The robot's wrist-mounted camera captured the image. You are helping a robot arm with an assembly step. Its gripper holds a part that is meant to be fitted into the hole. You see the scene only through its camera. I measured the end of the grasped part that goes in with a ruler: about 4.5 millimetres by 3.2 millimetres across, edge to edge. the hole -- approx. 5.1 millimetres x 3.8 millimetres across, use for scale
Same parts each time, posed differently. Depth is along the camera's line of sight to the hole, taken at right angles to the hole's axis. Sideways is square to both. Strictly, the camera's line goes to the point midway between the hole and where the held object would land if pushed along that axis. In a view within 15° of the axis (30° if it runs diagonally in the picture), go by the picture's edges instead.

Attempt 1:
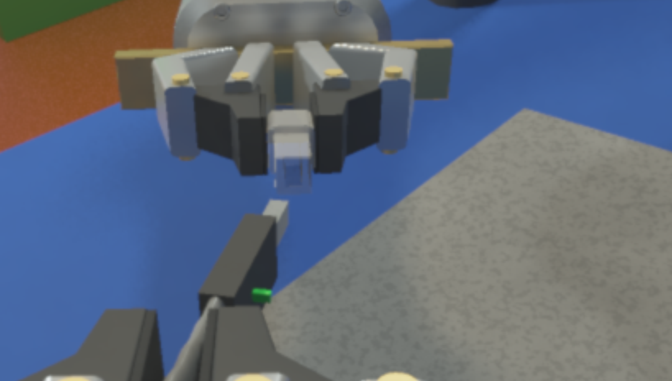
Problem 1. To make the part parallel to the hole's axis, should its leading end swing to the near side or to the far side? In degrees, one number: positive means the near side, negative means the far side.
2
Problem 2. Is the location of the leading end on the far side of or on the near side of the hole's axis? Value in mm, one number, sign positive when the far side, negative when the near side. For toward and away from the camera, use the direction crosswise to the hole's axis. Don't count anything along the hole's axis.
-10.0
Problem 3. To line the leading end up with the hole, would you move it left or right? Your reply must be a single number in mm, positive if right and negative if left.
3.2
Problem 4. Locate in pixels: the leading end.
(279, 211)
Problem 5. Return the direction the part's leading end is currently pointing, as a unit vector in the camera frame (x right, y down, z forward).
[0.26, -0.50, 0.83]

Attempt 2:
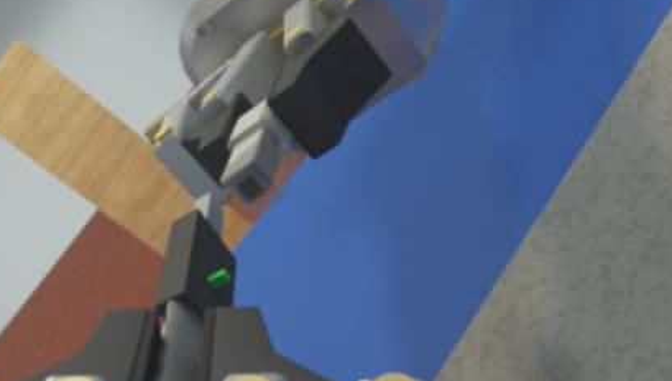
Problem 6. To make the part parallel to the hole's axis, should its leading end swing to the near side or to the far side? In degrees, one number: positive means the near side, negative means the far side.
7
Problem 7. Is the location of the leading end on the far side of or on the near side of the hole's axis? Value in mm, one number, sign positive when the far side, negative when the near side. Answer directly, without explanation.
3.9
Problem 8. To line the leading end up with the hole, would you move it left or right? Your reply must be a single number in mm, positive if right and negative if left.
5.9
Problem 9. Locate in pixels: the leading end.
(210, 205)
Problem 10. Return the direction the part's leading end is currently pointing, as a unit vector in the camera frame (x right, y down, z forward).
[0.02, -0.53, 0.85]

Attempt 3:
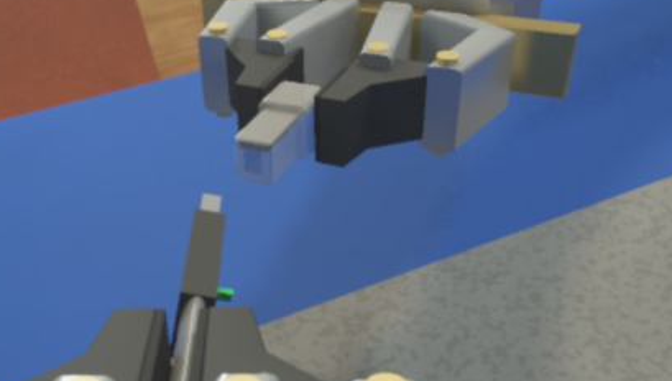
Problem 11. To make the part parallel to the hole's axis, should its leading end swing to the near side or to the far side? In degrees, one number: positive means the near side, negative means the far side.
21
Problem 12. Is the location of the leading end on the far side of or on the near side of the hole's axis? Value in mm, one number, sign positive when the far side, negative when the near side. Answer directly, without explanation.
0.2
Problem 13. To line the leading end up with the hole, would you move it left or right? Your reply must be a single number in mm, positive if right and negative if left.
0.2
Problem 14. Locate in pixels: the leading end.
(210, 205)
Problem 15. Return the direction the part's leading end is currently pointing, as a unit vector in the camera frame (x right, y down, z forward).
[0.02, -0.53, 0.85]
